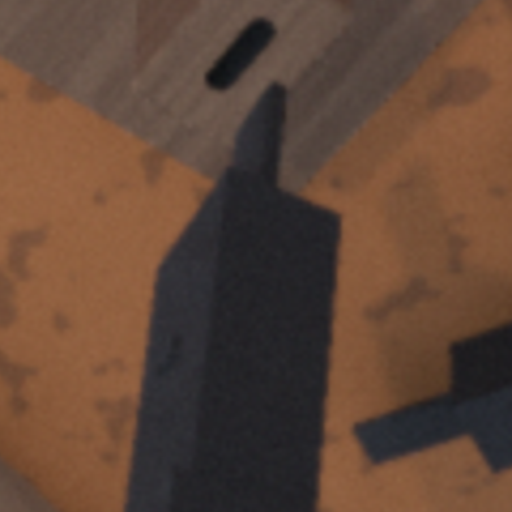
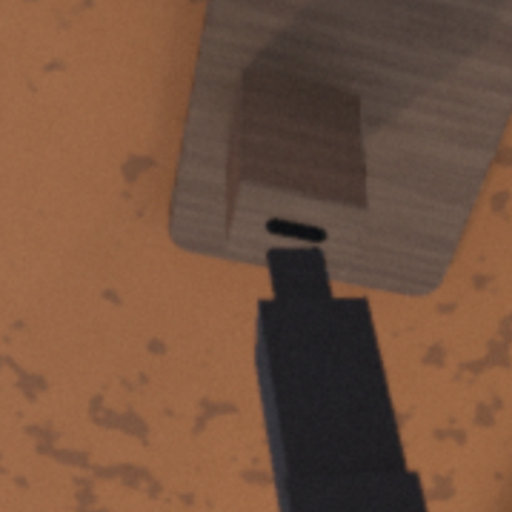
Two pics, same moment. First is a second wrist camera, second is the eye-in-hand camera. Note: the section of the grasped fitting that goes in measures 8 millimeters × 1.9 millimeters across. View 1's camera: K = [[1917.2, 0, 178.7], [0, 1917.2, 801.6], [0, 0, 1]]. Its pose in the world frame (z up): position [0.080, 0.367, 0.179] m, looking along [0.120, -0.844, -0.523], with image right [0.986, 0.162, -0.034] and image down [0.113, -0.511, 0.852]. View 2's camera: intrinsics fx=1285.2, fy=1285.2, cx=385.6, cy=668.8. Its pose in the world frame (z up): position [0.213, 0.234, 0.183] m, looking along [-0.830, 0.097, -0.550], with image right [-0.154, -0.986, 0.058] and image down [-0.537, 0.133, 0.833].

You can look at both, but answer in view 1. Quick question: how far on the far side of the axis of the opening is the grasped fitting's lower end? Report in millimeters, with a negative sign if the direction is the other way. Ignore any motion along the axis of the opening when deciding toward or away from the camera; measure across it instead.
0.4
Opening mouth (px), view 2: [296, 230]
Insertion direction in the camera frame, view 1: [0.03, -0.85, 0.52]
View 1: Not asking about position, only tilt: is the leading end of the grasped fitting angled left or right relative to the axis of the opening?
Right
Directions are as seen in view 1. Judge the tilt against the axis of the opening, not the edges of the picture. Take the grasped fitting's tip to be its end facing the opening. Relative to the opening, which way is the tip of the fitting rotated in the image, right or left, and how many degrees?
Right, 3.9 degrees
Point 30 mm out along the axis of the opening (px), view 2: [300, 382]
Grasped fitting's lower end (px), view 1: [261, 112]
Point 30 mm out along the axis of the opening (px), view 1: [233, 293]
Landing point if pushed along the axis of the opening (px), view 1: [262, 59]
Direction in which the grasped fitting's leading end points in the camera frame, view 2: [-0.17, -0.84, 0.52]
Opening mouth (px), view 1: [240, 55]
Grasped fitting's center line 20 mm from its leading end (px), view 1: [242, 288]
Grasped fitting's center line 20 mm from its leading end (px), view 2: [315, 357]
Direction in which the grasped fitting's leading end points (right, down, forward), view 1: [0.10, -0.89, 0.44]
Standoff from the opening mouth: 7.1 mm
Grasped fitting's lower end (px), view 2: [294, 252]
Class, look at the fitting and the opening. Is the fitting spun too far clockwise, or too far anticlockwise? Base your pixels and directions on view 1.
anticlockwise
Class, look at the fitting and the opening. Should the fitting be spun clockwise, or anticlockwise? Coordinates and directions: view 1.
clockwise
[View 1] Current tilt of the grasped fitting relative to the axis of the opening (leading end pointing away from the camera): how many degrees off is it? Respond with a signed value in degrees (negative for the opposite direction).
-5.5
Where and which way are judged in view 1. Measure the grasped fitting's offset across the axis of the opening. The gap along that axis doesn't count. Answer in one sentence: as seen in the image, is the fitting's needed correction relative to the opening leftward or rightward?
Its needed correction is leftward.
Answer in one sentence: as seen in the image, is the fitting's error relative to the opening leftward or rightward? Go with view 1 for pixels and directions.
Its error is rightward.
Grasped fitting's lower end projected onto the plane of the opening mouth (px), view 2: [293, 218]
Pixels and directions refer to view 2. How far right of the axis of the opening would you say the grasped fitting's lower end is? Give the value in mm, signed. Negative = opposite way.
-0.3
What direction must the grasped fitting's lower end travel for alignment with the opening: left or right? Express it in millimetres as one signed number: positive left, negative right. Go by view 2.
-0.3
